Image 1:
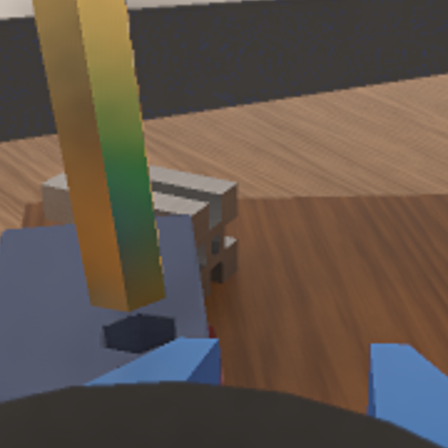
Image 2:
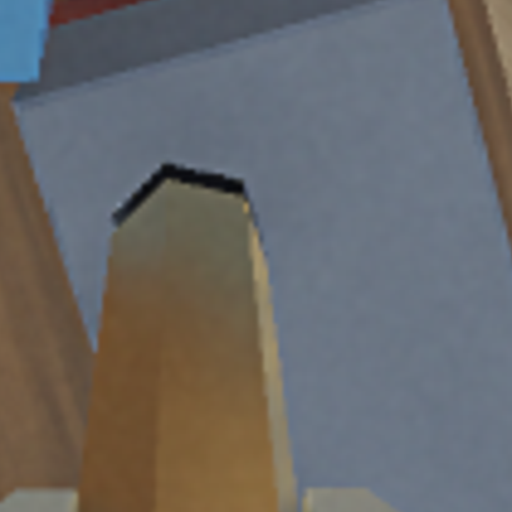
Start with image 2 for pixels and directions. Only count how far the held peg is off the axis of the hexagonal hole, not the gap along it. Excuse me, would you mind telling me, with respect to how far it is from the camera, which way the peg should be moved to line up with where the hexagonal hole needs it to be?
Farther from the camera

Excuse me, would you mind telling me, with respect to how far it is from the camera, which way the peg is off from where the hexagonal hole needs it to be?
Too near the camera

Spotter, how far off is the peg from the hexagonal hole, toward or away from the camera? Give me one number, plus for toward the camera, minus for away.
+1.8 mm
